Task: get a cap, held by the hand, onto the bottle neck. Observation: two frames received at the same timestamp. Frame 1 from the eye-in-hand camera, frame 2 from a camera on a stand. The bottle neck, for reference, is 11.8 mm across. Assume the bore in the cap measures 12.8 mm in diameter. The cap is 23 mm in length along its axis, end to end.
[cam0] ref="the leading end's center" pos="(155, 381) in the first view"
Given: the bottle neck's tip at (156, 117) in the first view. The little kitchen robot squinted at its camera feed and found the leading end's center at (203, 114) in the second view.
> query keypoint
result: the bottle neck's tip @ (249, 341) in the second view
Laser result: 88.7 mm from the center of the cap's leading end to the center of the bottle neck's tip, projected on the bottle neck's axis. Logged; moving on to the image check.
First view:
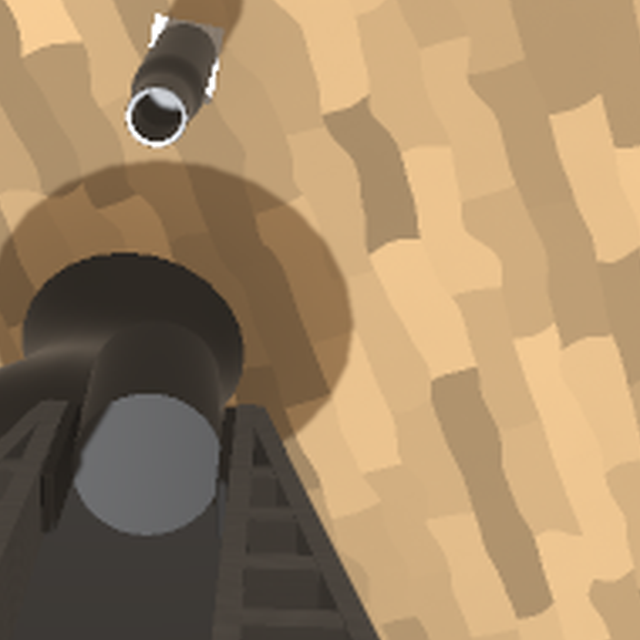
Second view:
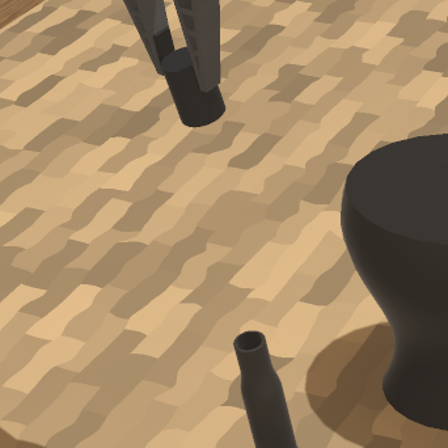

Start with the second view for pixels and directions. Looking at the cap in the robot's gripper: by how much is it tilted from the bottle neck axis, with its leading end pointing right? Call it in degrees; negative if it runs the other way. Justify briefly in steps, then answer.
Leading end at (203, 114)
20 mm back along its center line: (185, 65)
If it were straight, that would be at (191, 64)
The difference has a component of 5.3 px left
At about 3.01 px/mm, that's 5.3 / 3.01 = 1.8 mm
Its tail end leans asin(1.8 / 20) = 5° that way, so its leading end points right
Answer: 5

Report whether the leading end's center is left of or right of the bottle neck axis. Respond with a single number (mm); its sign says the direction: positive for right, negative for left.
3.9

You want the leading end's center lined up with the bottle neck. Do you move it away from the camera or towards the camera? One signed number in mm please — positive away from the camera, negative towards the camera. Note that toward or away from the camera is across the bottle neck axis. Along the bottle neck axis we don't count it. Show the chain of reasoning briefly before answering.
The second view: leading end at (203, 114), bottle neck at (249, 341)
The first view: leading end at (155, 381), bottle neck at (156, 117)
Let g be the gap along the axis, d the offset away from the second view's camera, and s the offset to the right in the second view
s ≈ 3.9 mm
In the second view it looks 77.3 mm out along the axis: 0.77 g + 0.64 d = 77.3
In the first view it looks 13.1 mm across the axis (right is positive): 0.98 d - 0.21 s = 13.1
Solving: g = 88.6 mm, d = 14.2 mm
Answer: -14.2
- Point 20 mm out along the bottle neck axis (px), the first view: (144, 144)
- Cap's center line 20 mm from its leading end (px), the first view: (148, 453)
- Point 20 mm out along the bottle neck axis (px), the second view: (238, 298)
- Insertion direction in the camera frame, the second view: [0.20, 0.83, 0.52]
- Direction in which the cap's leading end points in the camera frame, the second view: [0.29, 0.82, 0.49]
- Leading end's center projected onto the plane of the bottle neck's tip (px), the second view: (253, 314)
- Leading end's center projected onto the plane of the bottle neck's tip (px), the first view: (205, 176)
